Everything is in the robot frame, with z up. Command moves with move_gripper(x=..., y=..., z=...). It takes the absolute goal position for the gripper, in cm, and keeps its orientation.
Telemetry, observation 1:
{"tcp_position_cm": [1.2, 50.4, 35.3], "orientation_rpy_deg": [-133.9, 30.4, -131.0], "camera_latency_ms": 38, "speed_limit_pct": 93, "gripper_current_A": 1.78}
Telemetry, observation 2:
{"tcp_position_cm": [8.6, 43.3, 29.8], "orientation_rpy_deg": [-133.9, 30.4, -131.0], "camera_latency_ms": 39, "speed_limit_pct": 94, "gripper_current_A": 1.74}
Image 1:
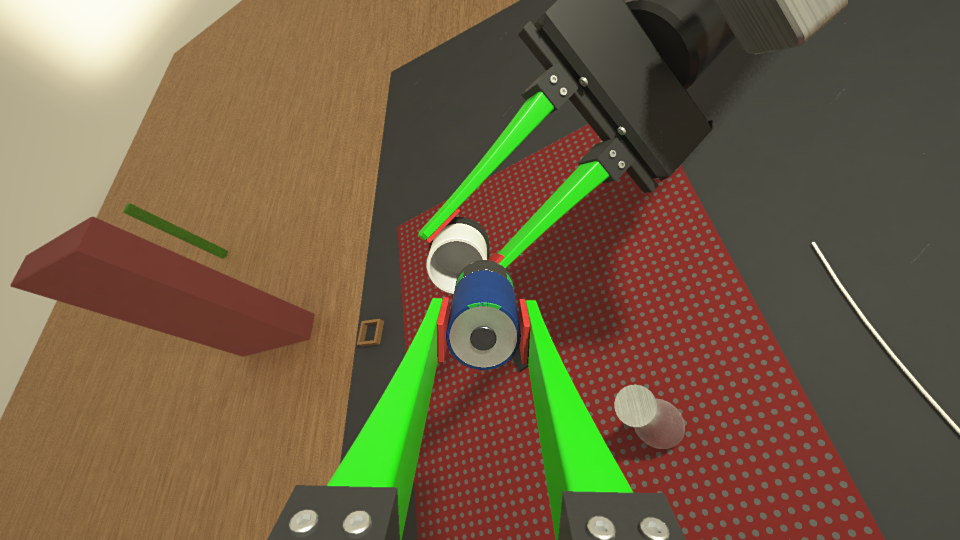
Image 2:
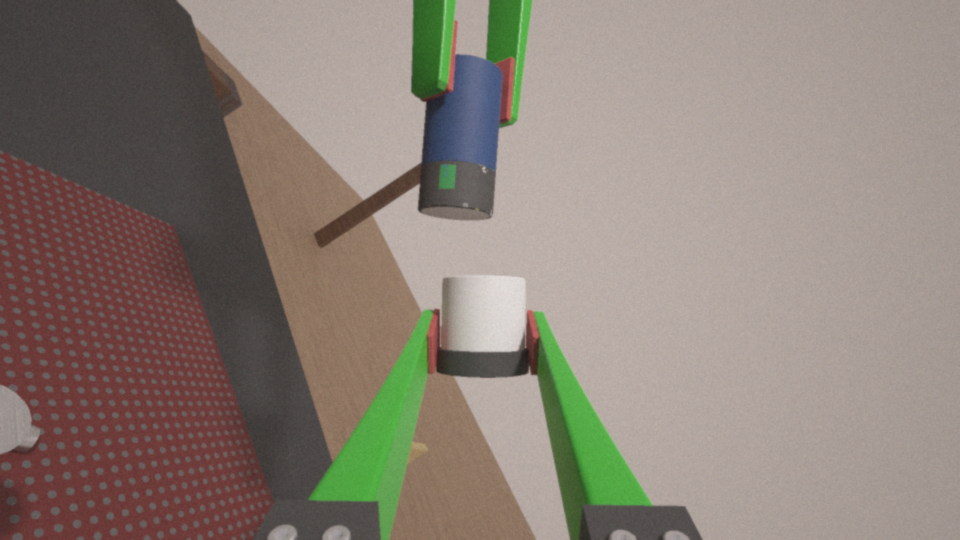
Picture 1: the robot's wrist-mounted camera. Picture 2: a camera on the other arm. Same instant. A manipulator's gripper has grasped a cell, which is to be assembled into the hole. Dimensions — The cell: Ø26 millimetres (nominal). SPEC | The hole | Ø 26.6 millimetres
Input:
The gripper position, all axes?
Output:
[8.6, 43.3, 29.8]

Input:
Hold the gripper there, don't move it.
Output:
move_gripper(x=8.6, y=43.3, z=29.8)

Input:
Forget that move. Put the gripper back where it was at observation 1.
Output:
move_gripper(x=1.2, y=50.4, z=35.3)
